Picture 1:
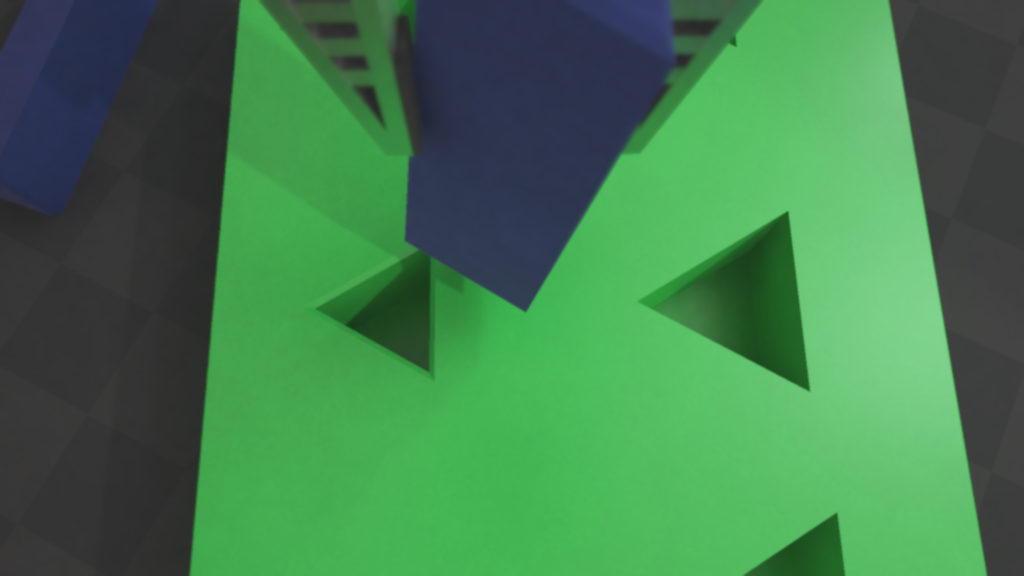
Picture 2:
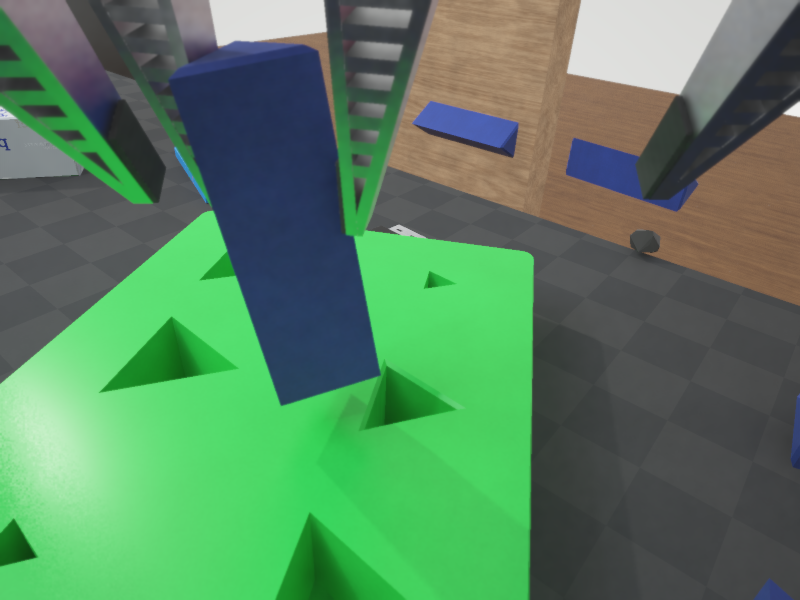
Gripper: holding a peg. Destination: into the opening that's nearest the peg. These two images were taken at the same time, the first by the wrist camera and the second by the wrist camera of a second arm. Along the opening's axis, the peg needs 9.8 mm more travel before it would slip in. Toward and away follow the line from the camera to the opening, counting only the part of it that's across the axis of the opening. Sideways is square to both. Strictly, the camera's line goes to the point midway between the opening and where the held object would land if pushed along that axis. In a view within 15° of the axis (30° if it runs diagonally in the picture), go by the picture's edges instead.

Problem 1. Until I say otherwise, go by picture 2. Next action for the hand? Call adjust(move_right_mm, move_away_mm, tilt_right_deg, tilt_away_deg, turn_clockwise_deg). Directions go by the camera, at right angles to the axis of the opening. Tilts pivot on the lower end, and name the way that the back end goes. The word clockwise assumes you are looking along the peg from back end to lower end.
adjust(18.4, 3.0, 9, 1, -1)
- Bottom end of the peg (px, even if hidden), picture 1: (484, 247)
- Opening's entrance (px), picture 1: (390, 305)
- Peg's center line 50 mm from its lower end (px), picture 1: (540, 76)
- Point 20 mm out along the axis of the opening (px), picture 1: (369, 274)
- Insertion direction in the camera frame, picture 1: [0.00, 0.26, 0.97]
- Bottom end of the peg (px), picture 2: (326, 375)
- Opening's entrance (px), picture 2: (403, 397)
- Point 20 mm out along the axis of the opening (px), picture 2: (406, 333)
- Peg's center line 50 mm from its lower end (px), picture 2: (272, 173)
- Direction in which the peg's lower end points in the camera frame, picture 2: [0.12, 0.81, 0.57]
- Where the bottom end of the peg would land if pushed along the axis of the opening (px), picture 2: (328, 405)
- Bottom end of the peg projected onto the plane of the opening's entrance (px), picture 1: (486, 264)
